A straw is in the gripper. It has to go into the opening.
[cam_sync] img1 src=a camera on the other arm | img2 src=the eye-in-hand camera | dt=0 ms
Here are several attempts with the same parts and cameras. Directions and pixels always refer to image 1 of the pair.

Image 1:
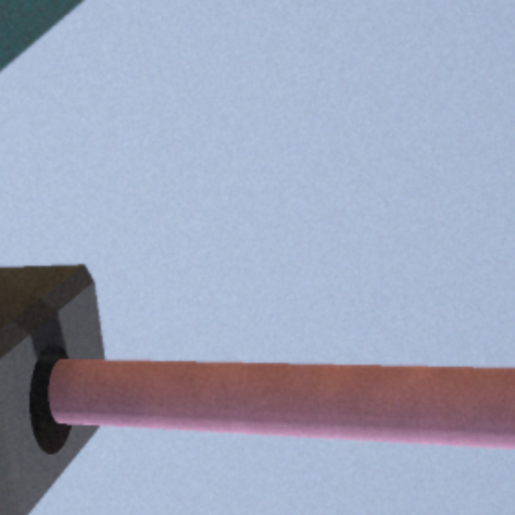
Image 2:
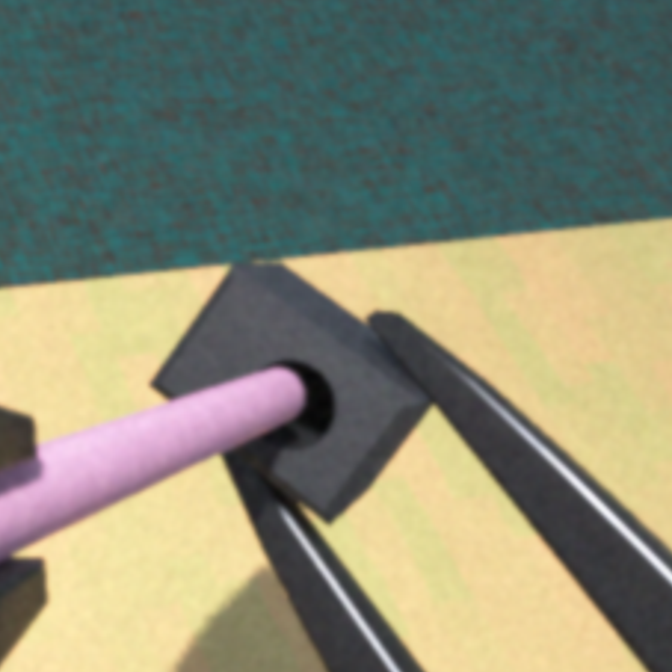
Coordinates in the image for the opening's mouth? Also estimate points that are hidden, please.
[53, 398]

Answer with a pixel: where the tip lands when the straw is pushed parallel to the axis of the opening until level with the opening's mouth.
[61, 391]

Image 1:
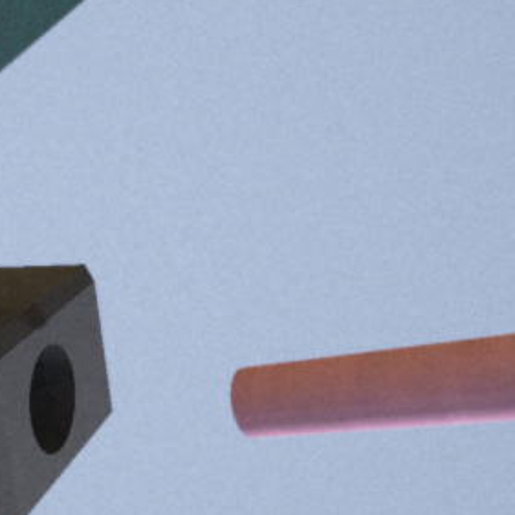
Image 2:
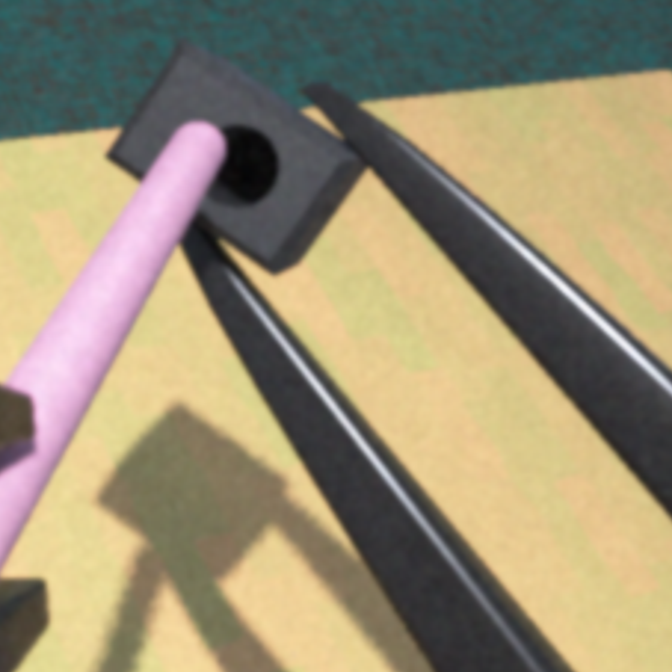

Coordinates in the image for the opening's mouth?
[53, 398]

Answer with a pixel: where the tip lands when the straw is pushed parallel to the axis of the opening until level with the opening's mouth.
[64, 395]

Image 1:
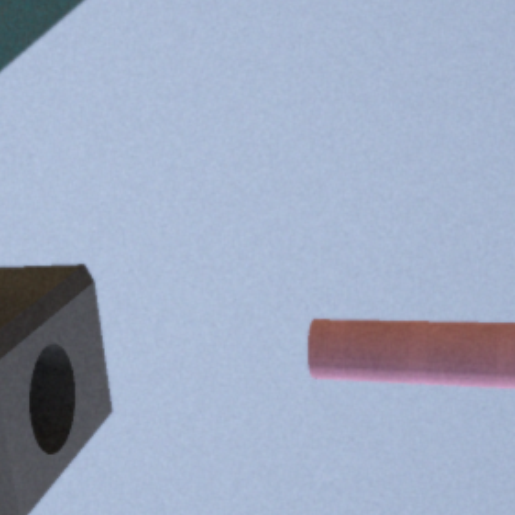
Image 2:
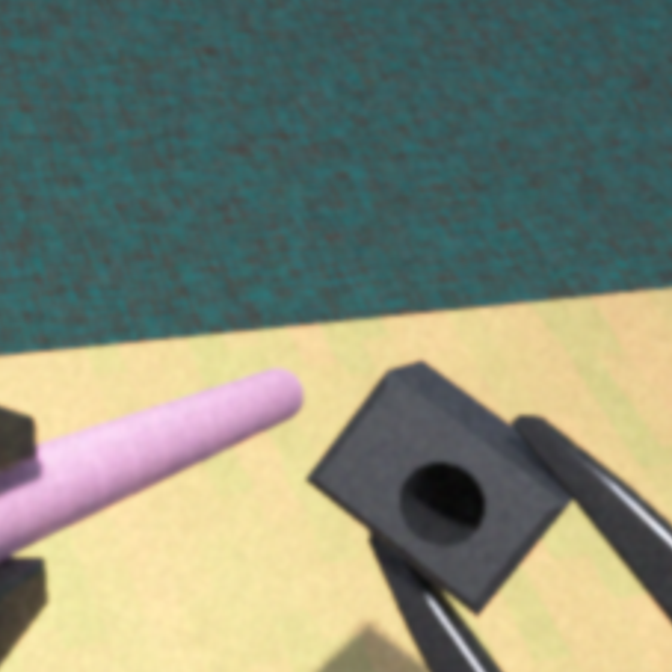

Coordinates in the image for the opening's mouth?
[53, 398]

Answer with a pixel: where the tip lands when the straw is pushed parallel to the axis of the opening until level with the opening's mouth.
[127, 346]

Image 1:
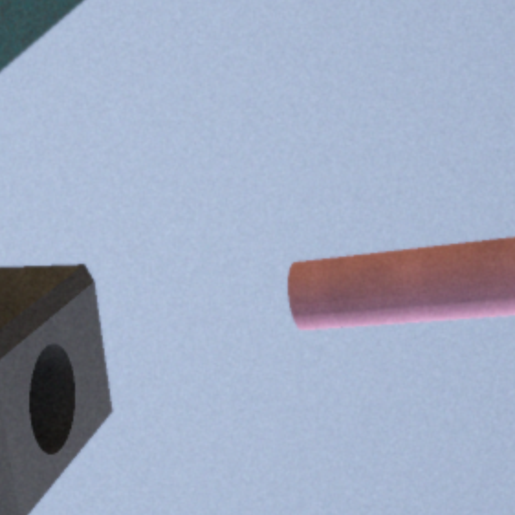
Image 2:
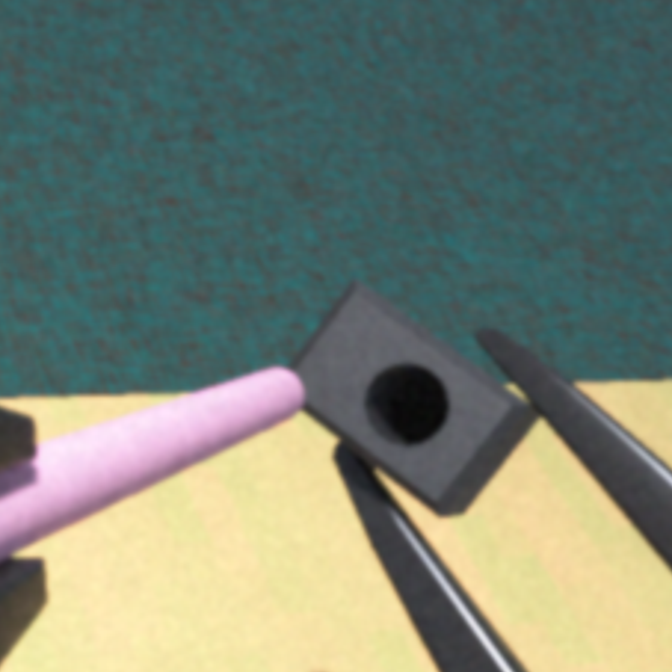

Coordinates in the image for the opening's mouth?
[53, 398]

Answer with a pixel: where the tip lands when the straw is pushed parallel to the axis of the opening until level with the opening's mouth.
[78, 299]

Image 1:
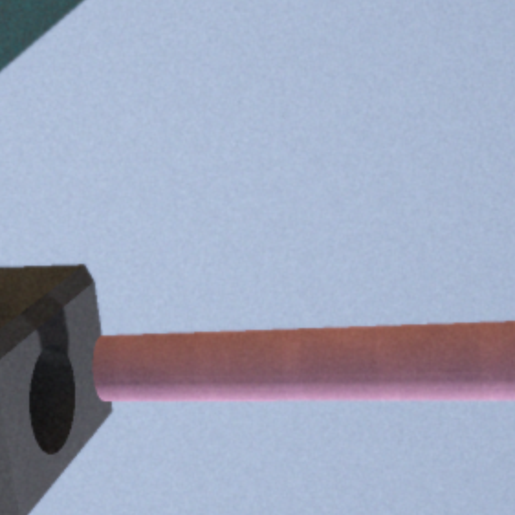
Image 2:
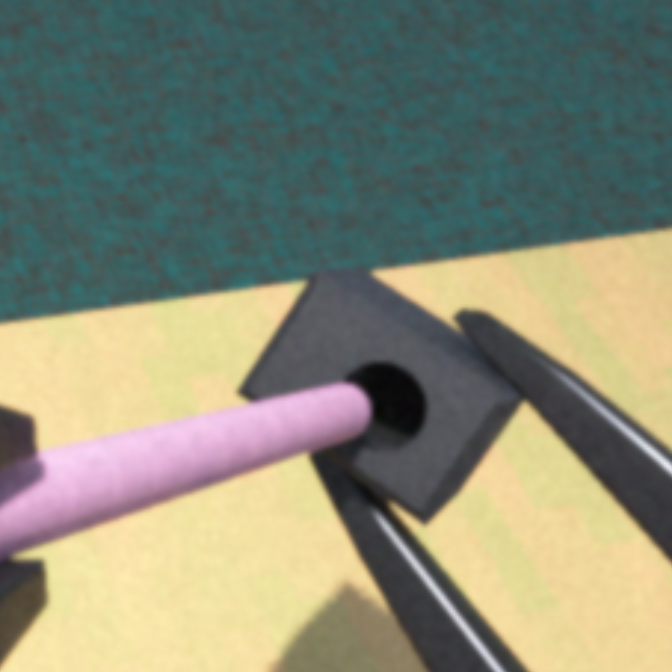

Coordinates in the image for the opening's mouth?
[53, 398]

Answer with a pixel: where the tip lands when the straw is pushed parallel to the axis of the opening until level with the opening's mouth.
[61, 367]
